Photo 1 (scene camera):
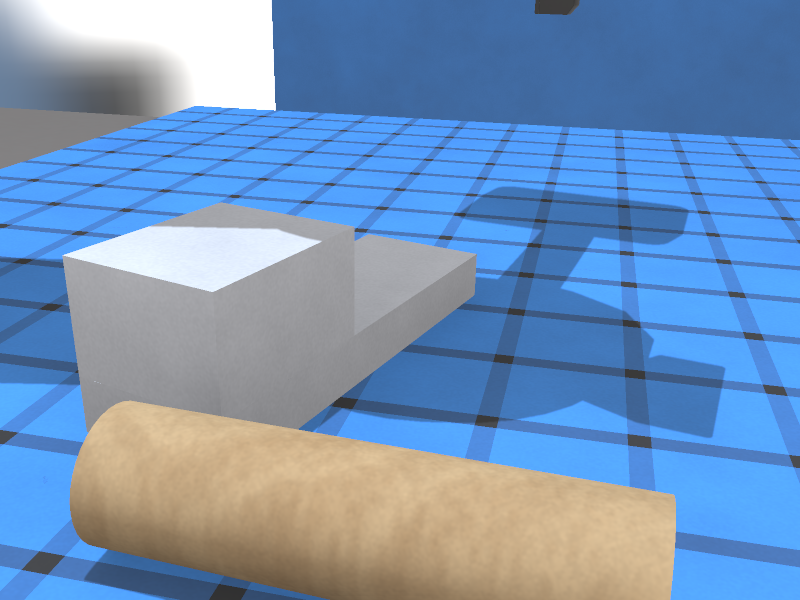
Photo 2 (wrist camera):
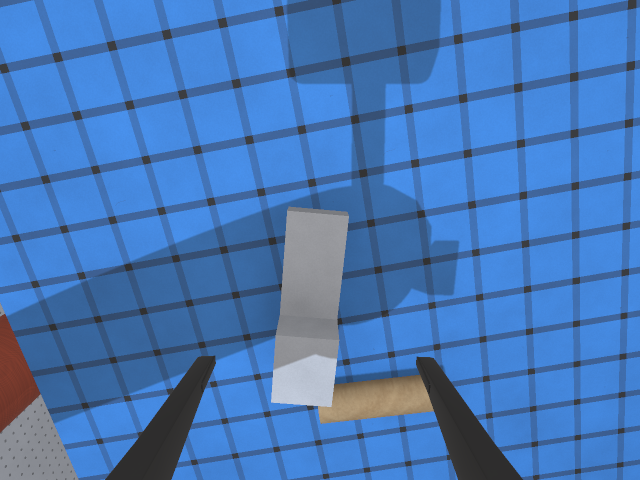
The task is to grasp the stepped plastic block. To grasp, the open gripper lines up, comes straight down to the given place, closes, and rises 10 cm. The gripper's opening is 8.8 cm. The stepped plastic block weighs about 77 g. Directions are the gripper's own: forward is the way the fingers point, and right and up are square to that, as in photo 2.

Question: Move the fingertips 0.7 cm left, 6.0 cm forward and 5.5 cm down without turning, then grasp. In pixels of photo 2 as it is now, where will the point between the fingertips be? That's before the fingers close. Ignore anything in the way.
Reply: (304, 384)

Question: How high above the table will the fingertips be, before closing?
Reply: 2.0 cm

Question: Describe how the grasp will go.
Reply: It's held firmly, and lifts cleanly.

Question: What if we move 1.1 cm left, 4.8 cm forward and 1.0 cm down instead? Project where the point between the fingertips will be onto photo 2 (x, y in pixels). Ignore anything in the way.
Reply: (297, 326)
